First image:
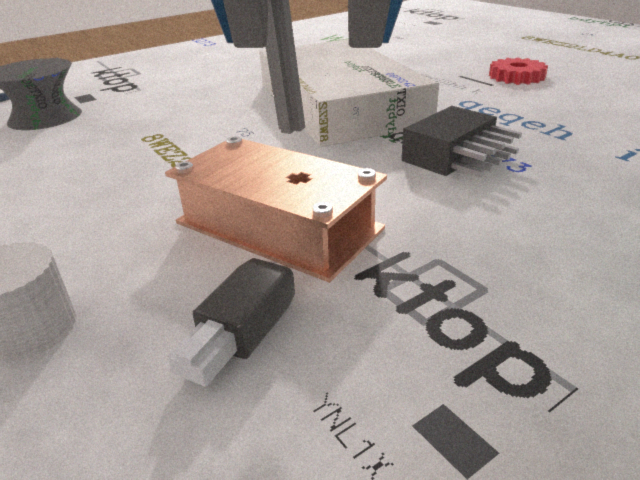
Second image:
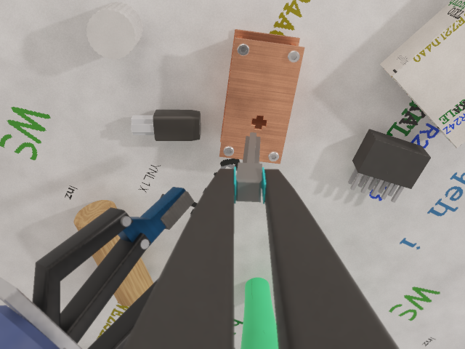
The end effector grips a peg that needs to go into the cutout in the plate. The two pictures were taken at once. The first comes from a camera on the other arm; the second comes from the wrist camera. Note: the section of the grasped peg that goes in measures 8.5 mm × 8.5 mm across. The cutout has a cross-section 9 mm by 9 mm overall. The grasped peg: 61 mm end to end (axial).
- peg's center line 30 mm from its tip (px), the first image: [278, 38]
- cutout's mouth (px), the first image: [299, 178]
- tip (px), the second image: [253, 139]

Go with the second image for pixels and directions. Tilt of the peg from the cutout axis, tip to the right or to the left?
right

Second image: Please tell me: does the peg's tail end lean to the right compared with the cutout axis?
no
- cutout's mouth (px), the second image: [259, 122]
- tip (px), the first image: [292, 128]
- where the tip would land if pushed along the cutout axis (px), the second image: [251, 124]

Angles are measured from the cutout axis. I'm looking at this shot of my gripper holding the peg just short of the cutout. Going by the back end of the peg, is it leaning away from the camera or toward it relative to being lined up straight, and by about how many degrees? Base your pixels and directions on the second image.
Toward the camera, 3°

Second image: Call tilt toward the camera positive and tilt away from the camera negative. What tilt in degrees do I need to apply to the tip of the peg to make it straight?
+3°
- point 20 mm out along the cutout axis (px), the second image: [260, 136]
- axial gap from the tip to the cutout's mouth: 21.3 mm
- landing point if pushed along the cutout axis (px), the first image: [296, 183]

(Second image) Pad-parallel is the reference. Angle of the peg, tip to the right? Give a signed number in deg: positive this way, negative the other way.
4
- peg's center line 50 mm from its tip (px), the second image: [249, 180]
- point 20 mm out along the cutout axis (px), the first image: [295, 126]
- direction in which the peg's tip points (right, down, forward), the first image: [0.11, 0.80, 0.59]

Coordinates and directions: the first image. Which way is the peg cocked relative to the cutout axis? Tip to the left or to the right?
right

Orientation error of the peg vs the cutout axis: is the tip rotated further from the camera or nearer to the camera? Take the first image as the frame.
further
